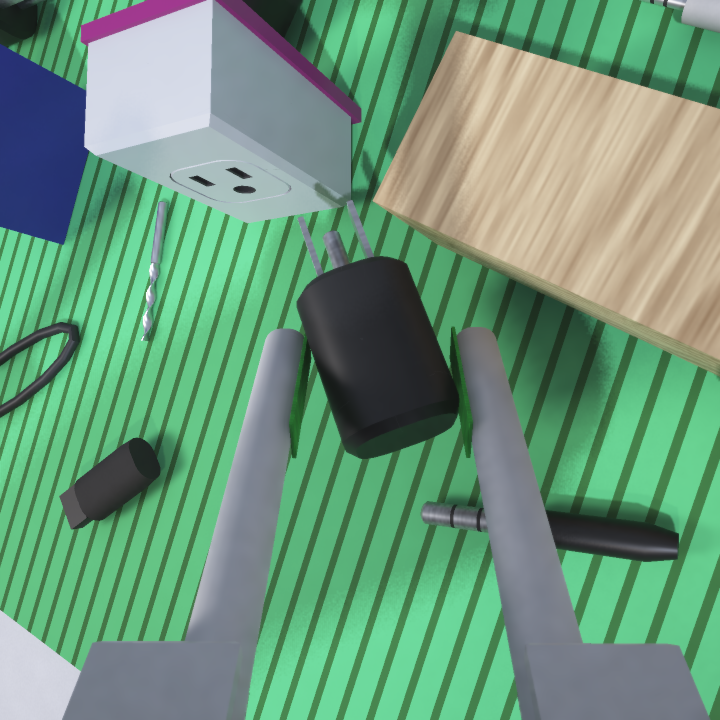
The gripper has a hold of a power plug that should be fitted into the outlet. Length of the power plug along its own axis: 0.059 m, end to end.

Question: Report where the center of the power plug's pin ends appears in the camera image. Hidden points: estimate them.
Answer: (328, 223)
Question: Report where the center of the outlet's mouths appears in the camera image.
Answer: (232, 183)
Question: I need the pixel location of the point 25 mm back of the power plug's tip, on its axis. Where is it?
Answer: (359, 309)
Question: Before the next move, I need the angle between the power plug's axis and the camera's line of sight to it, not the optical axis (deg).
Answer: 62
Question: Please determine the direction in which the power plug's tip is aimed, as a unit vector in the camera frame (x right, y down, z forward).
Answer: [-0.32, -0.90, 0.29]
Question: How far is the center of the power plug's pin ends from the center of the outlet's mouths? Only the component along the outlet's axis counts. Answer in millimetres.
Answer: 16.8 mm
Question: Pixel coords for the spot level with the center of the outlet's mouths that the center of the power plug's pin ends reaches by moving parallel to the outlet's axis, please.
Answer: (328, 160)
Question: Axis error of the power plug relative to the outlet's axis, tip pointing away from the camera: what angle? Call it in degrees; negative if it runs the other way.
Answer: 14
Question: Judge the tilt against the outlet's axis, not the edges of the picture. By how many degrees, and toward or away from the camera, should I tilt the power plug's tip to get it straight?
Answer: 14 degrees, toward the camera.
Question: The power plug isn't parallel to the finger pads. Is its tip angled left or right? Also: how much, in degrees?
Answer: 19° left
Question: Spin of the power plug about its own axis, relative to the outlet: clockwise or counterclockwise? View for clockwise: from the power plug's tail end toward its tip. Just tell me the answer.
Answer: clockwise
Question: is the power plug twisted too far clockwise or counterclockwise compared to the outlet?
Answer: clockwise
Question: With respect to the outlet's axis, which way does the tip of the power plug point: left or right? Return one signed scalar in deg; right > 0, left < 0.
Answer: -17
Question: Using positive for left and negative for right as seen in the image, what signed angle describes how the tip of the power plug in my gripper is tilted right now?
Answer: 17°
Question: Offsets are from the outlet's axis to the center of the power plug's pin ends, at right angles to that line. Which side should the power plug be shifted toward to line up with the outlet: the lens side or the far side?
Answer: the far side
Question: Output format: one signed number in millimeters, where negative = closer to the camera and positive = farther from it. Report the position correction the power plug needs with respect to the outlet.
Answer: 19.2
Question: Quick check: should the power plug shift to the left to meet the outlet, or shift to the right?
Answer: It should shift to the left.
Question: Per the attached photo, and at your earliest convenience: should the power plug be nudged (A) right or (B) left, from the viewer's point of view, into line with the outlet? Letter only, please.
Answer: B
